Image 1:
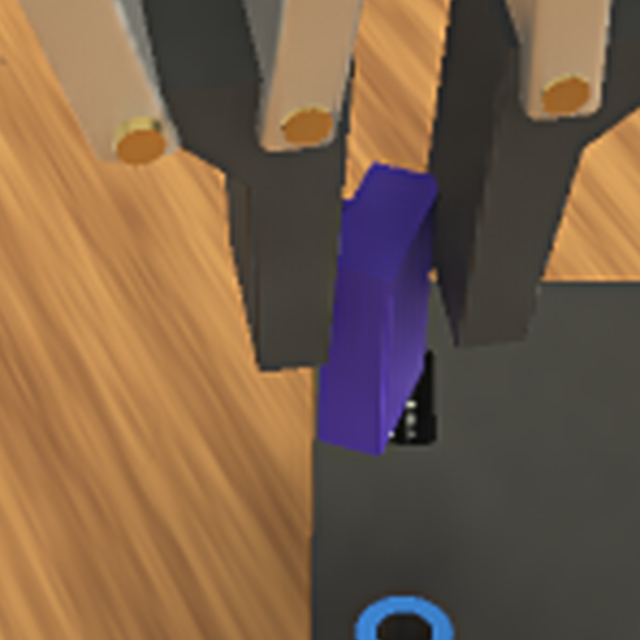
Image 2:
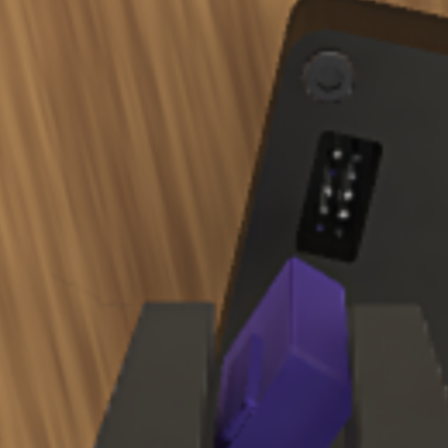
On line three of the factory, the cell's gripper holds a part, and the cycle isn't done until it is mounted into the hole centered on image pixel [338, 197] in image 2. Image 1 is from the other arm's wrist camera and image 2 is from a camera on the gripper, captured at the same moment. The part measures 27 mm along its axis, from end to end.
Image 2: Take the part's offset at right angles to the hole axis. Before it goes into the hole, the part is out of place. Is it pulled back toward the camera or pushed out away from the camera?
Pushed out

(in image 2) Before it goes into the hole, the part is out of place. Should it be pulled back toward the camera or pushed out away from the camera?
Pulled back

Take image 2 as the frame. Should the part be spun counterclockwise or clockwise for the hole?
Counterclockwise

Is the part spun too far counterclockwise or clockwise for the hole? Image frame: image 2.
Clockwise

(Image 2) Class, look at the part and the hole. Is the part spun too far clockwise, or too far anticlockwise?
clockwise

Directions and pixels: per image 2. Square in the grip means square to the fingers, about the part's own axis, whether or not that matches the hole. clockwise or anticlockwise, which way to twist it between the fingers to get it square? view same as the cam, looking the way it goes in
anticlockwise

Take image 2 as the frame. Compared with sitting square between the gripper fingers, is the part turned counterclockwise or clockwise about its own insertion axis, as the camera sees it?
Clockwise

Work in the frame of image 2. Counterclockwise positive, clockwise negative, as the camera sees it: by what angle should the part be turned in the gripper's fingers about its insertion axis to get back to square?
31°

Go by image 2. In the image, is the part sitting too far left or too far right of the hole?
Left
